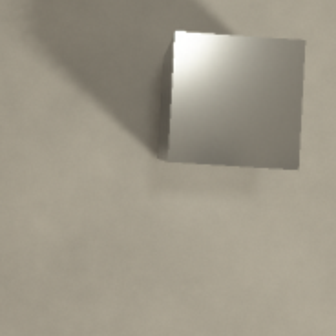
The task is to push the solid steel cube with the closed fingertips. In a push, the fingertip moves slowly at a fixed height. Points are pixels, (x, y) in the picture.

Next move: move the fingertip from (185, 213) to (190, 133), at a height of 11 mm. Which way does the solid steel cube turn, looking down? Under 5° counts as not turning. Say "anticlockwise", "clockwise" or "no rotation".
clockwise

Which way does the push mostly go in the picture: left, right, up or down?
up
